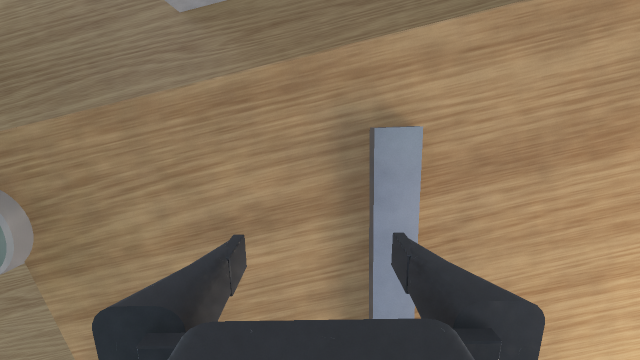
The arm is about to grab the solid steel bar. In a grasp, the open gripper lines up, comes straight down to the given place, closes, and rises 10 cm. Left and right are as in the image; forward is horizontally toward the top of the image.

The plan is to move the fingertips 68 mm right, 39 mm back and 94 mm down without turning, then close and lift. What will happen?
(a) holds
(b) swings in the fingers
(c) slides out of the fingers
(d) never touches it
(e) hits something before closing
a

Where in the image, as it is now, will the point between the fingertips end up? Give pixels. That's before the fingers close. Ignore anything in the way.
[391, 240]

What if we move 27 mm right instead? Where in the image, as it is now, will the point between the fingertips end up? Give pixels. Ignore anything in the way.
[366, 249]

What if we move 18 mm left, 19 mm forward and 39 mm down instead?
[293, 198]

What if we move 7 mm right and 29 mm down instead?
[329, 229]

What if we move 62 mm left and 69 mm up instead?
[125, 352]

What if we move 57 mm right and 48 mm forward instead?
[424, 166]

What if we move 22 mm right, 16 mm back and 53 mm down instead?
[346, 237]
